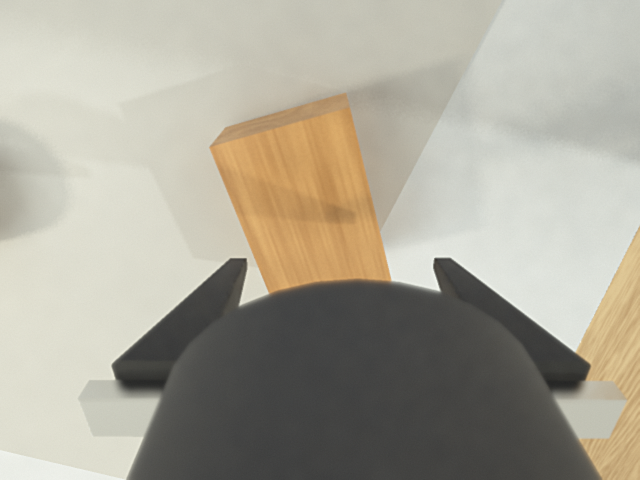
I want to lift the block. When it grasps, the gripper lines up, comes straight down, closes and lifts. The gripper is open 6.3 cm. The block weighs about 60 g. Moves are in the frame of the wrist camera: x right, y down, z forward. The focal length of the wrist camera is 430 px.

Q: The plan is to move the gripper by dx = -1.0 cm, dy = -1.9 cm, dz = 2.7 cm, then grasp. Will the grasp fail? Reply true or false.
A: false
